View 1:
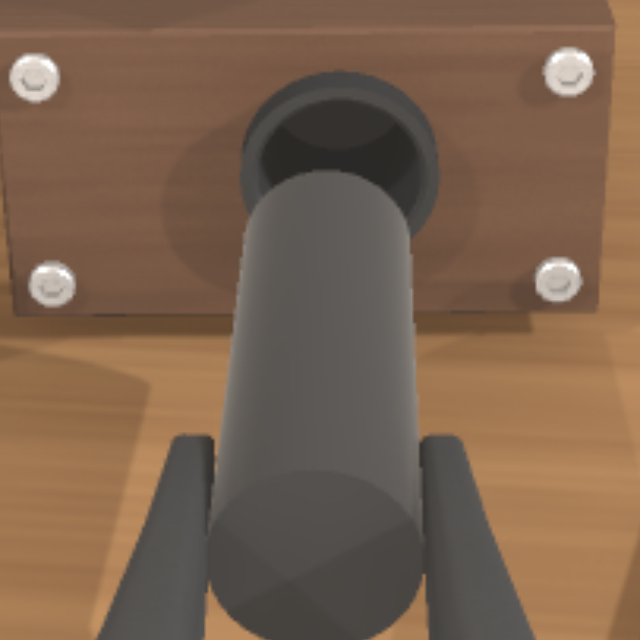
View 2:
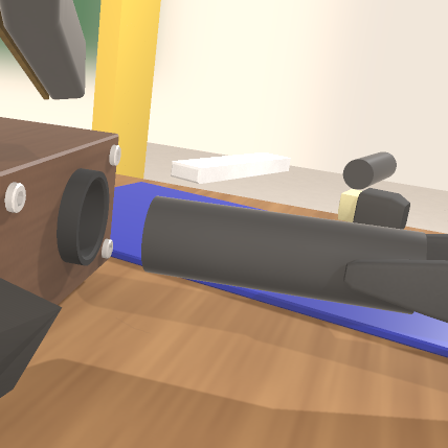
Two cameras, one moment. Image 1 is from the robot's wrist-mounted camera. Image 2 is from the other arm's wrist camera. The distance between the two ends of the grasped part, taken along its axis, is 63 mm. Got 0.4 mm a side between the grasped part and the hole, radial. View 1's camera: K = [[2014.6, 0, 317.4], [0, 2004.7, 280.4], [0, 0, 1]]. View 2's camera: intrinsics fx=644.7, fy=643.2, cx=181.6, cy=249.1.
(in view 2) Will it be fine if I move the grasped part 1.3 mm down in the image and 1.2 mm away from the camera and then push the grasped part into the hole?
No. That move goes the wrong way. Move the grasped part 1.3 mm up in the image and 1.2 mm away from the camera. Then guide it straight in.
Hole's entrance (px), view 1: (339, 179)
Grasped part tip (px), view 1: (327, 246)
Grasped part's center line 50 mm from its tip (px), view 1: (317, 482)
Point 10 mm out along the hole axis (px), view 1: (340, 216)
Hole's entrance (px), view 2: (93, 218)
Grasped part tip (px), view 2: (152, 234)
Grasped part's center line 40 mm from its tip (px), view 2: (316, 258)
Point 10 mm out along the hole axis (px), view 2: (131, 225)
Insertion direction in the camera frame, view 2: [-0.97, -0.17, 0.16]
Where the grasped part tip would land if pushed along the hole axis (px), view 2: (91, 223)
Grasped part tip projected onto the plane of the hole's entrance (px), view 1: (326, 186)

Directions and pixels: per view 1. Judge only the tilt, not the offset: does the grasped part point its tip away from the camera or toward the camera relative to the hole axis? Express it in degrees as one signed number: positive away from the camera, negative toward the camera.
1
